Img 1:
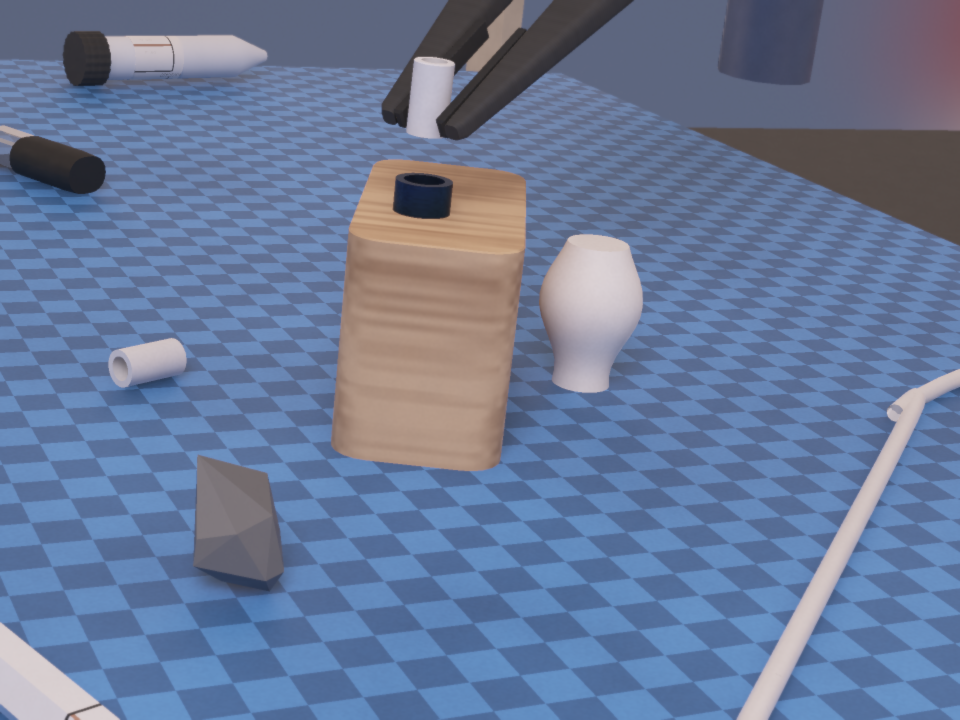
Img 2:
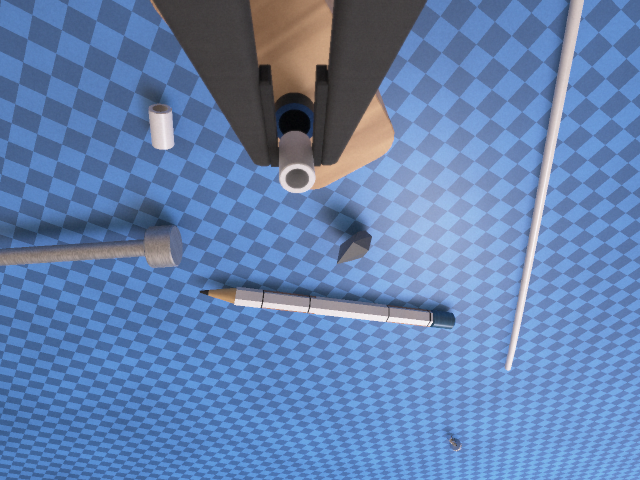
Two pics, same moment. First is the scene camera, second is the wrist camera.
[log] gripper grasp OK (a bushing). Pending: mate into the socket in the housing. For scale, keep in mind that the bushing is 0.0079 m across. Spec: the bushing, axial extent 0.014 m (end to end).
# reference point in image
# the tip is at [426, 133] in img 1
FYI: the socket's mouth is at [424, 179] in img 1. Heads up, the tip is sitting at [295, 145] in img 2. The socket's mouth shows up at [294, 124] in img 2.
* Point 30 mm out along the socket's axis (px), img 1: [439, 26]
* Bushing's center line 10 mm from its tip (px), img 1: [432, 82]
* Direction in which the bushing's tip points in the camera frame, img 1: [-0.12, 0.94, 0.33]
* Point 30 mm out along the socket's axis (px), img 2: [296, 193]
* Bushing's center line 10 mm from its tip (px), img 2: [296, 168]
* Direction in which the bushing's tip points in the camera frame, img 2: [-0.08, -0.66, 0.74]
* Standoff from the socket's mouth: 9.3 mm
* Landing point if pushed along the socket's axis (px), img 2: [294, 127]
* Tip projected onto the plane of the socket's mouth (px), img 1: [421, 180]
